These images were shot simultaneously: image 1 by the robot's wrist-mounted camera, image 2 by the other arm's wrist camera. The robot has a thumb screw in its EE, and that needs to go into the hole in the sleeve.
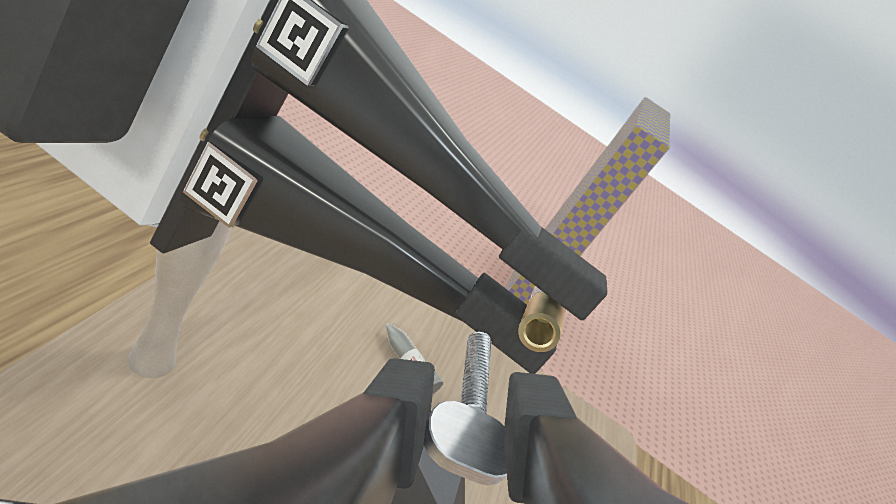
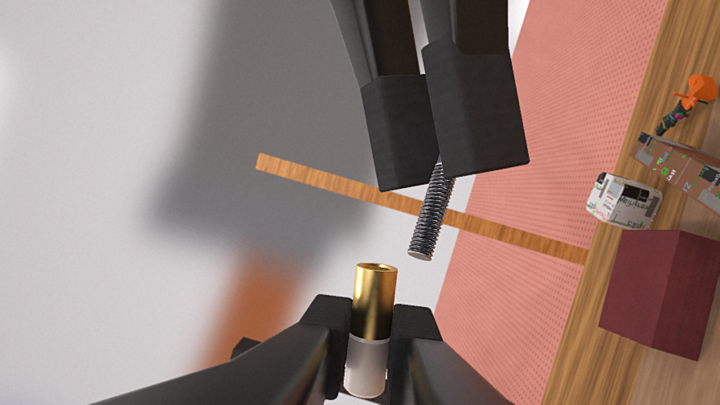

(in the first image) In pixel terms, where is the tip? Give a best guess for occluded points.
[479, 339]

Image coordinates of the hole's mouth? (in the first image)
[539, 332]

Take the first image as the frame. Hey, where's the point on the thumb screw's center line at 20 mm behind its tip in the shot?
[473, 404]

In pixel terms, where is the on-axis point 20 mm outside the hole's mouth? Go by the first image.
[528, 367]

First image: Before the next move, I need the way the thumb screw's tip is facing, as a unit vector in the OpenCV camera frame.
[0.11, -0.58, 0.81]

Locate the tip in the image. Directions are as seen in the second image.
[419, 256]

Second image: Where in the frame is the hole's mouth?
[377, 266]

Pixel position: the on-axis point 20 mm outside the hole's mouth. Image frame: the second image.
[386, 188]

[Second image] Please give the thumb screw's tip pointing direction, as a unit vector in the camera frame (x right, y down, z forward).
[-0.33, 0.91, -0.26]

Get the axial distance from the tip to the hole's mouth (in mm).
5.5

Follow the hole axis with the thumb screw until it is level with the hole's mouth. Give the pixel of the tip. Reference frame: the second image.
[416, 280]

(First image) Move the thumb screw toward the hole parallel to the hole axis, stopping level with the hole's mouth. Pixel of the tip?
[483, 331]

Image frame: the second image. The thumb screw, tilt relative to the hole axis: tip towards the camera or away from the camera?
towards

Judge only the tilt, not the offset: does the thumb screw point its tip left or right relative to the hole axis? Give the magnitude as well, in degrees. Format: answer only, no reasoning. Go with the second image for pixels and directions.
11 degrees left

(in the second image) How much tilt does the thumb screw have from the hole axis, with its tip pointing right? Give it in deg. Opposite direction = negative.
-11

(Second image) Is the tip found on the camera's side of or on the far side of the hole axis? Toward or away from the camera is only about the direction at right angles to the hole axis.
camera's side

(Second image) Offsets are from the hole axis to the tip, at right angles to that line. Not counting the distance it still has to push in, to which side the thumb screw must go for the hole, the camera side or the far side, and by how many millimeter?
To the far side, 10.3 mm.

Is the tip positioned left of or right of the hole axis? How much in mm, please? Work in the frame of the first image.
12.8 mm left

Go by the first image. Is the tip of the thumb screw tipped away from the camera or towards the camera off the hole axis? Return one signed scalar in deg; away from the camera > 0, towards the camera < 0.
-17

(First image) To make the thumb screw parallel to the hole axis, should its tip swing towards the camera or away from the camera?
away
